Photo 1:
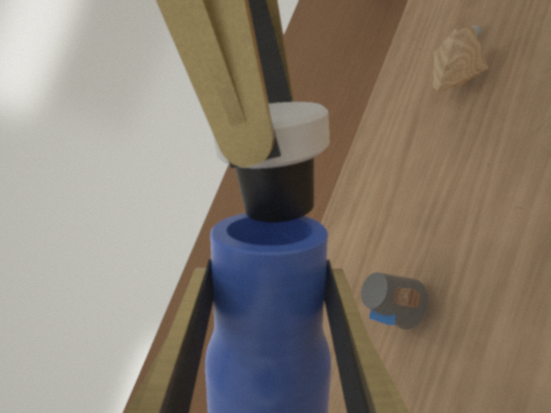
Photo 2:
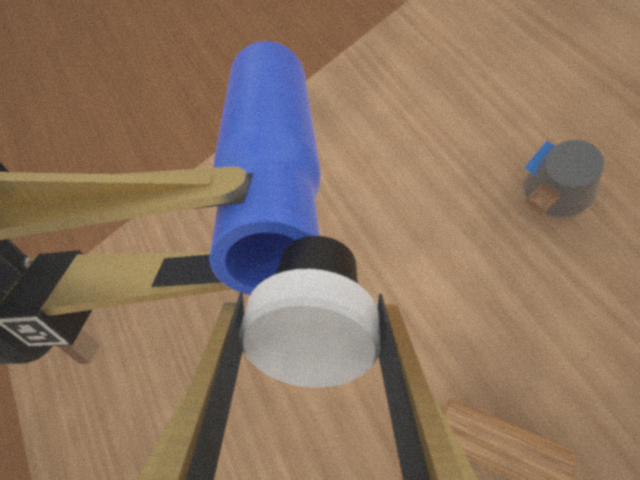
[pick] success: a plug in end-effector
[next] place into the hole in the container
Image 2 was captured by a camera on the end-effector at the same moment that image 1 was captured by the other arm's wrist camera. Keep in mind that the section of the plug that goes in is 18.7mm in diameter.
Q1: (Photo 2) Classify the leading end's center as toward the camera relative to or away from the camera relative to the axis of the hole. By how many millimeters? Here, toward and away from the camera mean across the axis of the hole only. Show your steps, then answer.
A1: Photo 2: leading end at [318, 265], hole at [267, 262]
Photo 1: leading end at [279, 206], hole at [269, 228]
Let g be the gap along the axis, d the offset away from photo 2's camera, and s the offset to the right in photo 2
s ≈ 11.7 mm
In photo 2 it looks 0.7 mm out along the axis: 0.73 g + 0.68 d - 0.06 s = 0.7
In photo 1 it looks 2.5 mm across the axis (right is positive): 0.98 d + 0.2 s = 2.5
Solving: g = 1.8 mm, d = 0.2 mm
So: 0.2 mm away
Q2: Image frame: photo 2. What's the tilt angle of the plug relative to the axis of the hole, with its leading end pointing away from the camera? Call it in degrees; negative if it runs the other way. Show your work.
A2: Leading end at [318, 265]
20 mm back along its center line: [310, 335]
If it were straight, that would be at [327, 341]
The difference has a component of 5.3 px toward the camera
At about 2.88 px/mm, that's 5.3 / 2.88 = 1.8 mm
Its rear end leans asin(1.8 / 20) = 5° that way, so its leading end points away from the camera
So: 5
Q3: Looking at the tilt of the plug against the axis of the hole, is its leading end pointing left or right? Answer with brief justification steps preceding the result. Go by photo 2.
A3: Leading end at [318, 265]
20 mm back along its center line: [310, 335]
If it were straight, that would be at [327, 341]
The difference has a component of 17.2 px left
At about 5.2 px/mm, that's 17.2 / 5.2 = 3.3 mm
Its rear end leans asin(3.3 / 20) = 9° that way, so its leading end points right
So: right
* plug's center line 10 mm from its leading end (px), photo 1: [275, 168]
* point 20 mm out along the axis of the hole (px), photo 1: [270, 137]
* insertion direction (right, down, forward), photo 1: [-0.01, 0.96, 0.29]
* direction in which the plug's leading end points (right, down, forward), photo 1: [0.11, 0.90, 0.42]
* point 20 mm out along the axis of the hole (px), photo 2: [266, 337]
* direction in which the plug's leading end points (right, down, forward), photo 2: [0.07, -0.62, 0.78]
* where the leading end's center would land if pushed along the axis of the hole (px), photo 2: [317, 260]
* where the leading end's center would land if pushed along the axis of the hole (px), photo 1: [279, 212]
